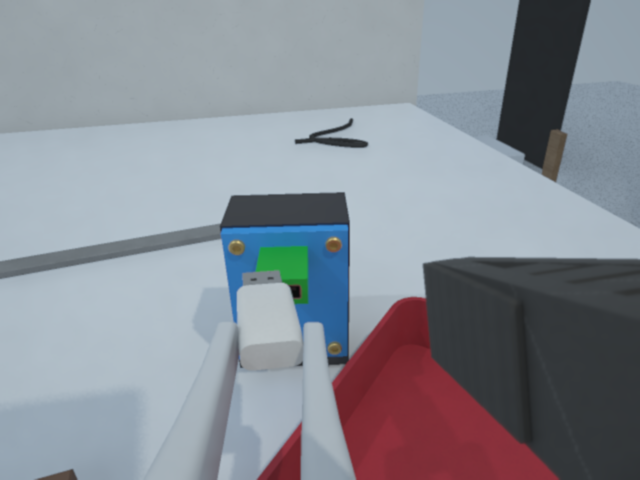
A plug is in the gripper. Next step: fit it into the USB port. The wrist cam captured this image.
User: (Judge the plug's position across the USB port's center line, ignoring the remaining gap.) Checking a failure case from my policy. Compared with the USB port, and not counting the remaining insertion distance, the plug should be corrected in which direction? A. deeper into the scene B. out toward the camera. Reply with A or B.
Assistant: A
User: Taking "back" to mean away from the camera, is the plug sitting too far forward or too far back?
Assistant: too far forward
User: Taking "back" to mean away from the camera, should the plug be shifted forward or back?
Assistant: back
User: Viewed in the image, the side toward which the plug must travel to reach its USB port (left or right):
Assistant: Right
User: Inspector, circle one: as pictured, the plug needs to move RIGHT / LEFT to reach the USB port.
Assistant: Right
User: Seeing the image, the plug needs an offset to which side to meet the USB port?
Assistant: The right
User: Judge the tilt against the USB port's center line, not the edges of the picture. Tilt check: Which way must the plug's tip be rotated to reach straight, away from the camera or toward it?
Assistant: The tip must be rotated 9° toward the camera.
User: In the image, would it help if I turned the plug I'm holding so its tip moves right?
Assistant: Yes
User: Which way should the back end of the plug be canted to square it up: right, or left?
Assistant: It should be canted left.
